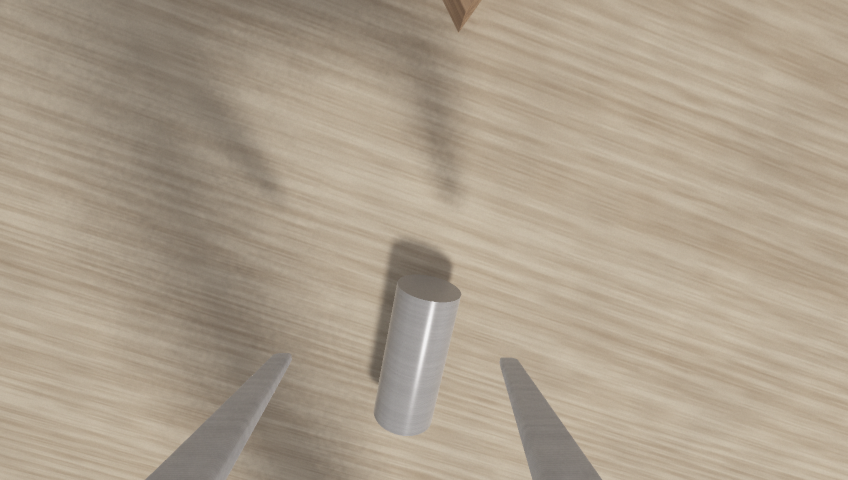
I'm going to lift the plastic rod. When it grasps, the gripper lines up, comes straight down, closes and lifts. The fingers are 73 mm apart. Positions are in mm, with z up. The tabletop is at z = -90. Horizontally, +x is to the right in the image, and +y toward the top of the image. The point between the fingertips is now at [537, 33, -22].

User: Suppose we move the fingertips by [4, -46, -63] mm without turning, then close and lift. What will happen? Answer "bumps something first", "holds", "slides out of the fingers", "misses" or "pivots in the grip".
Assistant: holds

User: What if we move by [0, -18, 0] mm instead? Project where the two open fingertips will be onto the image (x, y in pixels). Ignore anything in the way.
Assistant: [295, 399] and [497, 403]

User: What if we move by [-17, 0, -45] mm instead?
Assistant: [286, 302] and [445, 305]

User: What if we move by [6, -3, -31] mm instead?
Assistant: [330, 324] and [501, 327]
